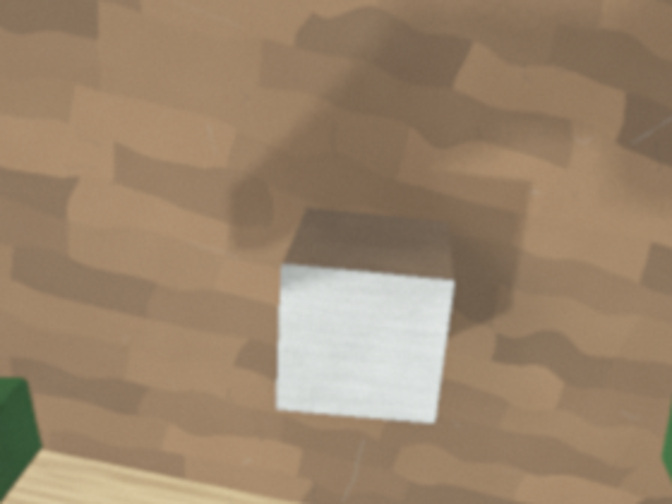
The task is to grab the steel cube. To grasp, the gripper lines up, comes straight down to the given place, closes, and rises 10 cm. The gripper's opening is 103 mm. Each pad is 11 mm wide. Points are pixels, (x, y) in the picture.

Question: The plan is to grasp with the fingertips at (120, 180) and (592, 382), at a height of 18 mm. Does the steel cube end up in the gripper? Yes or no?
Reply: Yes
